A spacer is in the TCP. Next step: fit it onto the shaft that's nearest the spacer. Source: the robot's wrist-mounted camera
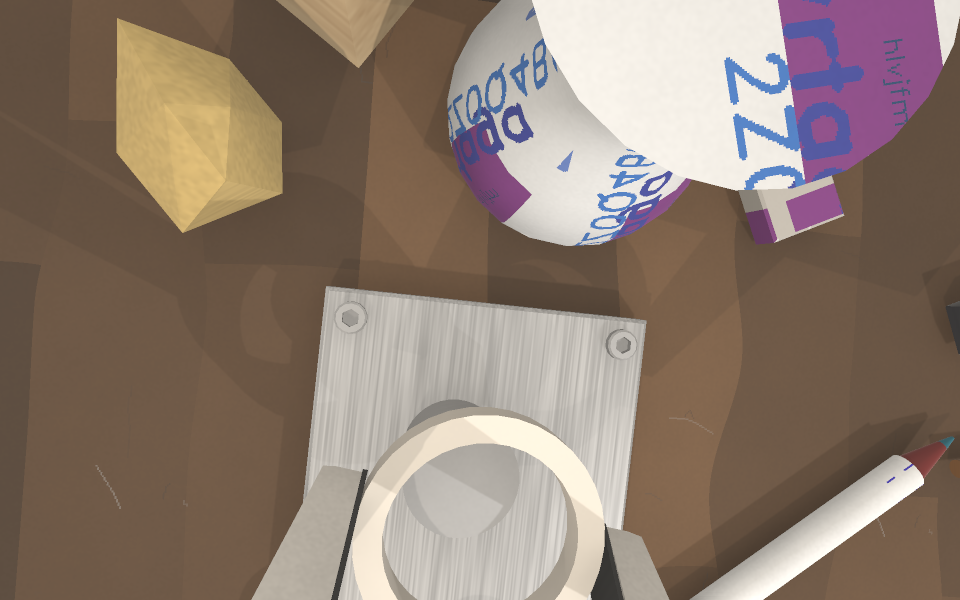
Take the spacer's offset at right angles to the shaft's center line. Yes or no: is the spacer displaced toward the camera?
No
